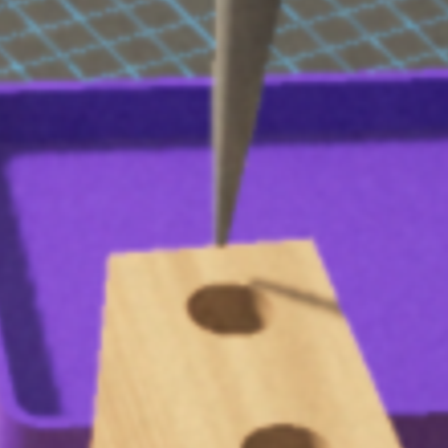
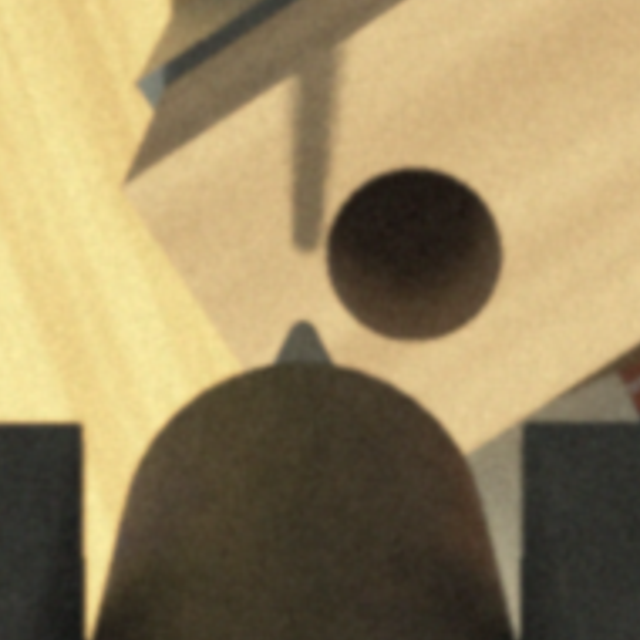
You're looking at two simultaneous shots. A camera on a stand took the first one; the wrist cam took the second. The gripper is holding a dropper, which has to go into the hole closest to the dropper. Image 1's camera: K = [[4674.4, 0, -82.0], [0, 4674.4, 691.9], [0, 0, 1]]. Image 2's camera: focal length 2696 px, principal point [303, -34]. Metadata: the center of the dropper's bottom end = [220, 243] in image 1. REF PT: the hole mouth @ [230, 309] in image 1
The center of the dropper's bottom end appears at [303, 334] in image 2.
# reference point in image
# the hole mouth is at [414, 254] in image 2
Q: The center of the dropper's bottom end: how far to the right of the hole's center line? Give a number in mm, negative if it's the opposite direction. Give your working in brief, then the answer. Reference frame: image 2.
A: Leading end at [303, 334], hole at [414, 254]
Gap along the axis ≈ 4.4 mm
Pushed straight in, it lands at [303, 321]
Its miss has a component of 111.0 px left
Scale that way ≈ 14.79 px/mm
Offset = 111.0 / 14.79 = 7.5 mm
So: -7.5

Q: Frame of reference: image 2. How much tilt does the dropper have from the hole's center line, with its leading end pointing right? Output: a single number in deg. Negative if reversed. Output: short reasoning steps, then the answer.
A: Leading end at [303, 334]
50 mm back along its center line: [303, 550]
If it were straight, that would be at [303, 553]
The difference has a component of 0.6 px left
At about 21.05 px/mm, that's 0.6 / 21.05 = 0.0 mm
Its back end leans asin(0.0 / 50) = 0° that way
So: 0

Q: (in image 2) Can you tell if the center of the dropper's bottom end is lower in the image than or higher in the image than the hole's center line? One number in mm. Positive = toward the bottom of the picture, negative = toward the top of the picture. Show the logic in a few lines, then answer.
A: Leading end at [303, 334], hole at [414, 254]
Gap along the axis ≈ 4.4 mm
Pushed straight in, it lands at [303, 321]
Its miss has a component of 66.3 px toward the bottom of the picture
Scale that way ≈ 14.63 px/mm
Offset = 66.3 / 14.63 = 4.5 mm
So: 4.5
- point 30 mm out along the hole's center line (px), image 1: [251, 122]
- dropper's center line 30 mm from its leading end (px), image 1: [241, 55]
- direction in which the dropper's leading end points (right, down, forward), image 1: [-0.05, 0.75, 0.66]
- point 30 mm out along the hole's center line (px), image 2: [436, 349]
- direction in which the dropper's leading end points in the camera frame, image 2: [0.00, -0.07, 1.00]
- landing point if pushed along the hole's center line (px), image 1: [217, 270]
